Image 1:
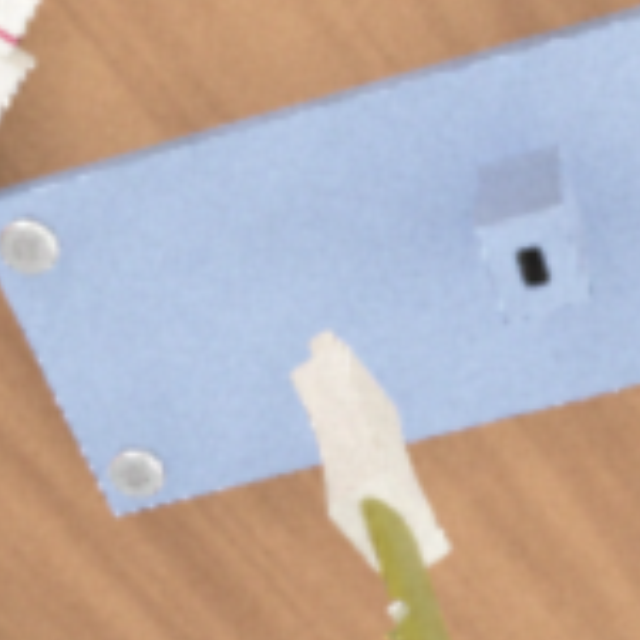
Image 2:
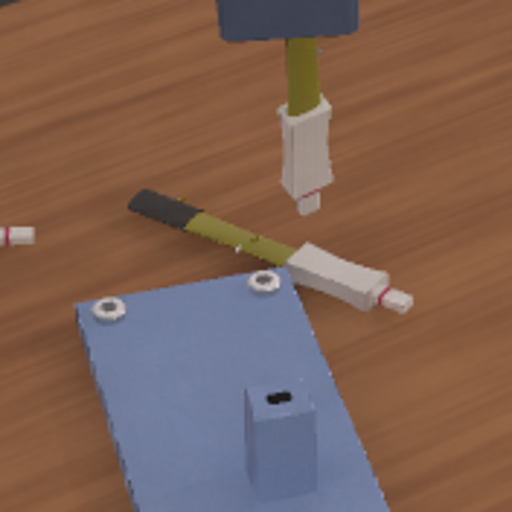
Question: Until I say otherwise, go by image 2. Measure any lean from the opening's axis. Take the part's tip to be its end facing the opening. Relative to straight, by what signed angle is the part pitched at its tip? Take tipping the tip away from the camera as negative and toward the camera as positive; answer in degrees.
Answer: -15.3°
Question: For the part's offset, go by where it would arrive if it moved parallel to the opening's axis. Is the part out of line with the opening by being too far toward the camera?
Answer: No
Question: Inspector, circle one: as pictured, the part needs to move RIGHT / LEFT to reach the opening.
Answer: Left
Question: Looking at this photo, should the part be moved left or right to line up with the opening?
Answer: It should be moved left.
